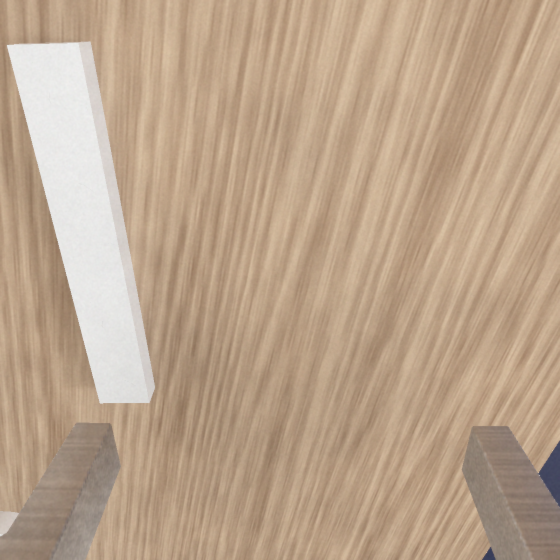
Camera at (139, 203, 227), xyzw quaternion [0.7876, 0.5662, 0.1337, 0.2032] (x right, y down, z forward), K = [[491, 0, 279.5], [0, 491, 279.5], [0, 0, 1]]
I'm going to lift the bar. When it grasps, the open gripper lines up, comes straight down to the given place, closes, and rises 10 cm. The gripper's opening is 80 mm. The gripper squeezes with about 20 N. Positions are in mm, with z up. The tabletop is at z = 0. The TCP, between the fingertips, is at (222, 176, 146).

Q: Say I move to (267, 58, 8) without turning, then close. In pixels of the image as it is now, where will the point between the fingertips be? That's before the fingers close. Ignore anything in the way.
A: (114, 358)

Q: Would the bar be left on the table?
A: No.

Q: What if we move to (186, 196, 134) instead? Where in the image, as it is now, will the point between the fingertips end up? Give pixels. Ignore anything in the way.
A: (326, 265)

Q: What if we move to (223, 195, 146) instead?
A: (375, 433)
